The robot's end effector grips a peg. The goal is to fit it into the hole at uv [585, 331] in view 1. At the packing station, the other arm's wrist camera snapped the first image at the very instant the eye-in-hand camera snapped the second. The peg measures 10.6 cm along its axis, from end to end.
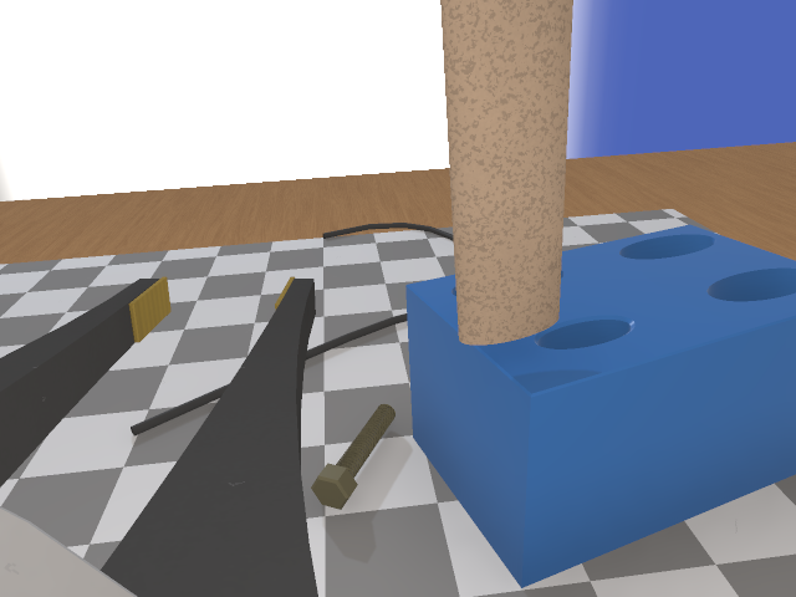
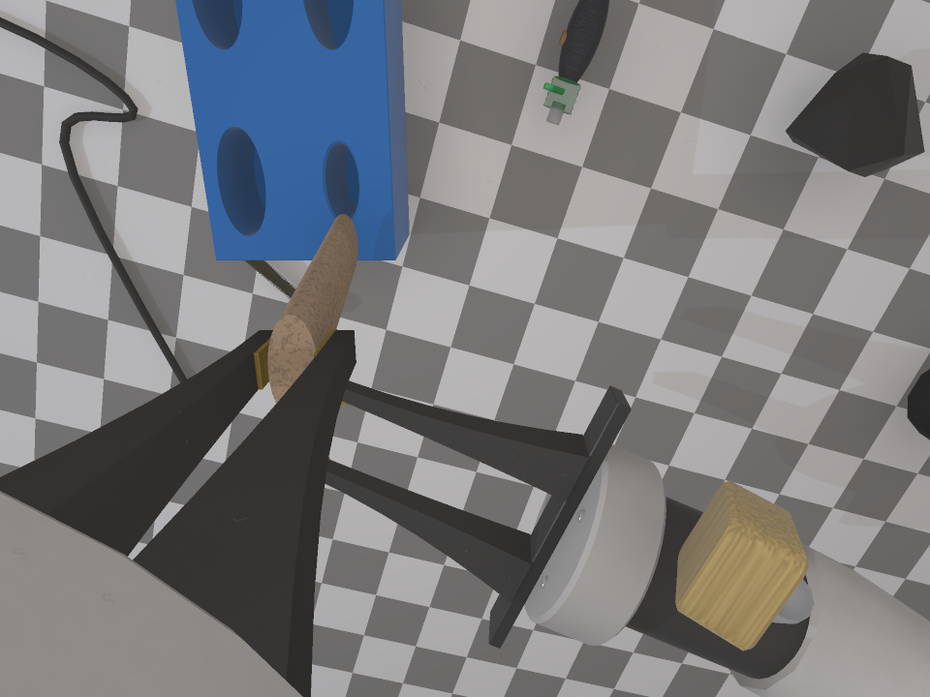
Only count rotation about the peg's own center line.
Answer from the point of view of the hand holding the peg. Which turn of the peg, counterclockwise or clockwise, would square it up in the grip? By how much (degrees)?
counterclockwise, 5 degrees
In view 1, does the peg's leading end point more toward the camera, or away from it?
away
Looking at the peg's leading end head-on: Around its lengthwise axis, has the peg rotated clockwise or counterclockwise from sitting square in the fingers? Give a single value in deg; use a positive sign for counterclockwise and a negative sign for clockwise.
5
